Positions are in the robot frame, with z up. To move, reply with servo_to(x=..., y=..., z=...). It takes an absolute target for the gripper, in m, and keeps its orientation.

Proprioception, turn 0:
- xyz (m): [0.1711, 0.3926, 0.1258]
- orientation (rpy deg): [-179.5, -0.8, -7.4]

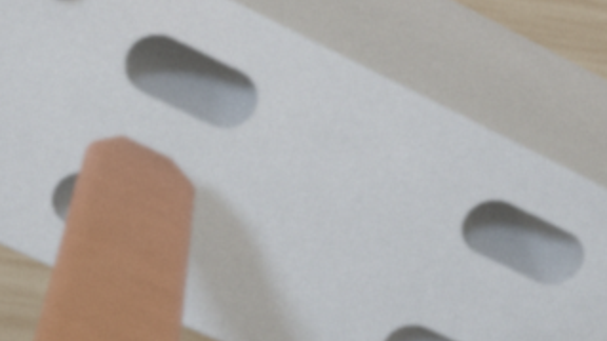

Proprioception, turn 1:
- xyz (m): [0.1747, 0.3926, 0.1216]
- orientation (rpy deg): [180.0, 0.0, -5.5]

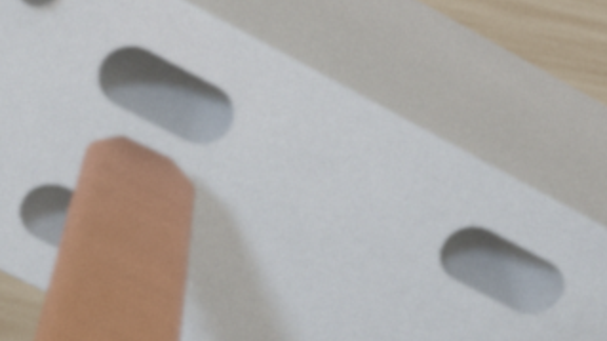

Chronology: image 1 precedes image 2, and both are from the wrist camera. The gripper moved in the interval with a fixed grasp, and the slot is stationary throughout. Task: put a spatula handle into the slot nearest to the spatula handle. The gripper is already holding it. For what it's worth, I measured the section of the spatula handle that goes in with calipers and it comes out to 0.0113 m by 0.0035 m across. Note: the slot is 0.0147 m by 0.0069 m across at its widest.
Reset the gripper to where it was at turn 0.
servo_to(x=0.1711, y=0.3926, z=0.1258)

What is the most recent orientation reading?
[180.0, 0.0, -5.5]
